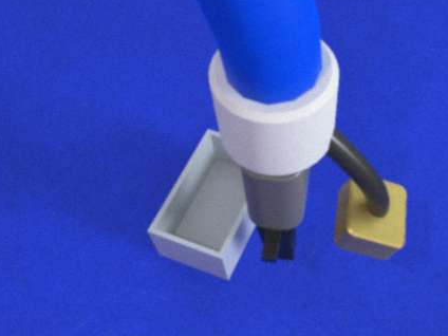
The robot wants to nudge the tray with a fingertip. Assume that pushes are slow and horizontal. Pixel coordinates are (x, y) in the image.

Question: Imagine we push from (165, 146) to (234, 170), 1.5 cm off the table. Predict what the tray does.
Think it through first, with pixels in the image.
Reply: In the image, it goes mostly right.
The center of mass is at (218, 205).
The push's line passes above the center of mass.
Pushing right, above the center of mass, turns it clockwise.
Answer: It slides, and turns clockwise by about 30° (seen from above).
